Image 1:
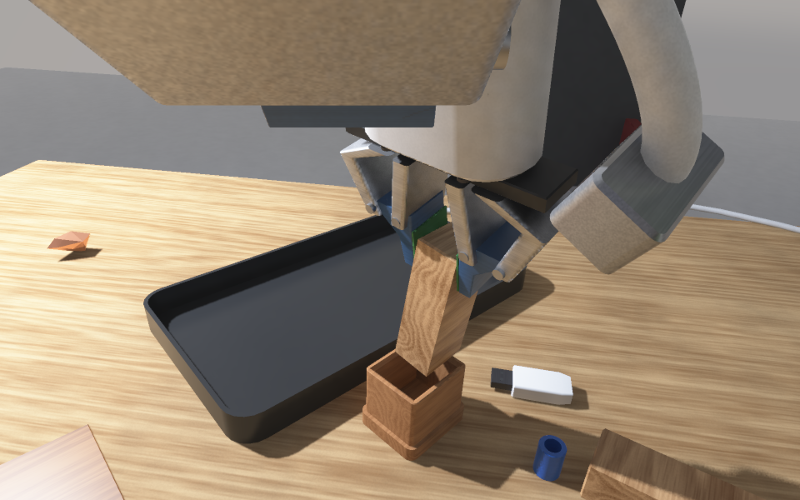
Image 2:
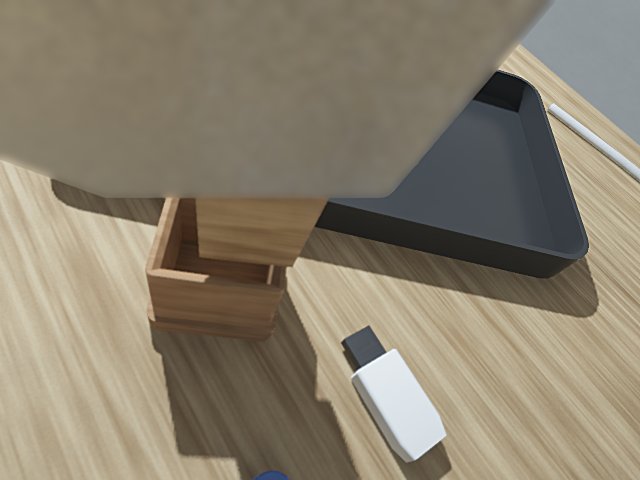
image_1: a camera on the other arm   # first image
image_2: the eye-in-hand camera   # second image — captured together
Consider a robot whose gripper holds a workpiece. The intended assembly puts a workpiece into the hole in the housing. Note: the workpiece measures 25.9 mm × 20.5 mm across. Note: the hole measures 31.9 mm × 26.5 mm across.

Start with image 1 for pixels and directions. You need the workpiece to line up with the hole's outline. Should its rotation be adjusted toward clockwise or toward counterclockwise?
It should be adjusted toward clockwise.

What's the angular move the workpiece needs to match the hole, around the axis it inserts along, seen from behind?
2 degrees clockwise

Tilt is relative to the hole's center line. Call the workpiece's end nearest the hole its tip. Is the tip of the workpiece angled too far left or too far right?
Too far left

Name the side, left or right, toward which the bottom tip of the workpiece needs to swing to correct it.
right

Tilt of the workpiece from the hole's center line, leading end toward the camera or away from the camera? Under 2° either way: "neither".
away

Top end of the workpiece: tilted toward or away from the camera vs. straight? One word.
toward

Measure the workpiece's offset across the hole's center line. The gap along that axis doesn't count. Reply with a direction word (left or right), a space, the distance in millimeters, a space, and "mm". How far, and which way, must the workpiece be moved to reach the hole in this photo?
left 4.8 mm

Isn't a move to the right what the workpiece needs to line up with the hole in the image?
No

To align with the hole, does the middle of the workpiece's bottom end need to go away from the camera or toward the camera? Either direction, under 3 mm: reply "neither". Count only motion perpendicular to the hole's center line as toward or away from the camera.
toward

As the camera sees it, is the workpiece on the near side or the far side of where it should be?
the far side

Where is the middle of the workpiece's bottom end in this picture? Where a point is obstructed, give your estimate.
(427, 351)

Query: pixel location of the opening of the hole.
(416, 366)

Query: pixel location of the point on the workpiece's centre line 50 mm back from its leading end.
(447, 274)

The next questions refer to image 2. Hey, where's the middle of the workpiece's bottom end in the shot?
(250, 230)

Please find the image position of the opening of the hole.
(225, 235)

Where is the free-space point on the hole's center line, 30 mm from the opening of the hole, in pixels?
(232, 168)

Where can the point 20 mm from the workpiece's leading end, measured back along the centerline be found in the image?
(257, 197)

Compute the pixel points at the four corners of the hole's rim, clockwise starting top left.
(179, 192), (281, 209), (273, 282), (159, 265)

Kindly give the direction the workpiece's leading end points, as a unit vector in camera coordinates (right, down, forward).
[-0.23, 0.39, 0.89]

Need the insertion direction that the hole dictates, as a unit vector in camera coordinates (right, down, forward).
[-0.25, 0.53, 0.81]

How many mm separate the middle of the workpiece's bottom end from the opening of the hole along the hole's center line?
5.4 mm

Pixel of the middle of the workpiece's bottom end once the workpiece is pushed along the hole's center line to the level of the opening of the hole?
(248, 240)

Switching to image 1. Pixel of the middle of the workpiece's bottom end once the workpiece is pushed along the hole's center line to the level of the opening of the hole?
(426, 360)

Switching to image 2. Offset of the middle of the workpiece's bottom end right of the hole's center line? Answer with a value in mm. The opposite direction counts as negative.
7.0
